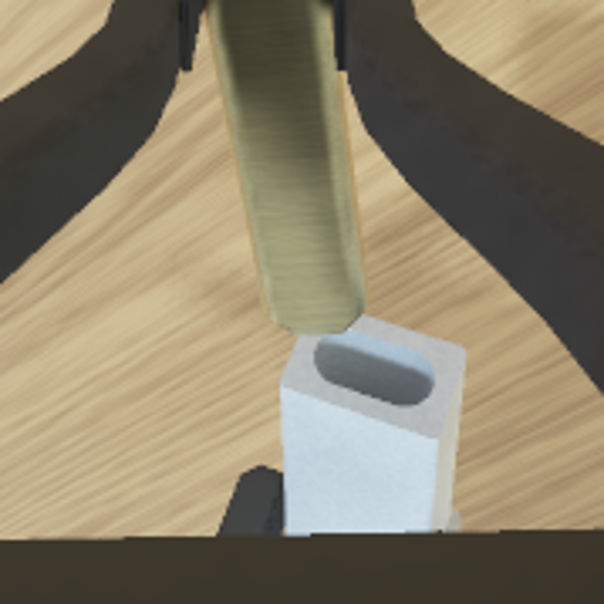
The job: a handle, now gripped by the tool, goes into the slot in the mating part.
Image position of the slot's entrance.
[374, 366]
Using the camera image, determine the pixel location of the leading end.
[320, 323]
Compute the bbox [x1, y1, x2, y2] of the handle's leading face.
[288, 310, 352, 336]
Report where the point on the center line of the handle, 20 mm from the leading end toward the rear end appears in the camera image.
[300, 203]
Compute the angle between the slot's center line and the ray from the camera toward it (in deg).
30.9
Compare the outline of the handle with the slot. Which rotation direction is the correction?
Clockwise
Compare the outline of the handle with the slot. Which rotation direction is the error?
Counterclockwise
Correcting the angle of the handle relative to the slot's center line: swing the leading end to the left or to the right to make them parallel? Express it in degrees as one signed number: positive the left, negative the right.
5.5
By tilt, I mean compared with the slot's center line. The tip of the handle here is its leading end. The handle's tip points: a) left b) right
b
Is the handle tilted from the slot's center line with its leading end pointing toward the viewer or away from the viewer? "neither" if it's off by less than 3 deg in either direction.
neither
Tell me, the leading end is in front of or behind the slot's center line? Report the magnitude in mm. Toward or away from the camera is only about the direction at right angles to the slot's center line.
1.1 mm behind
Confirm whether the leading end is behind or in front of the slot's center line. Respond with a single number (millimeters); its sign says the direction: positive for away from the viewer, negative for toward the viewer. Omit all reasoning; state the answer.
1.1
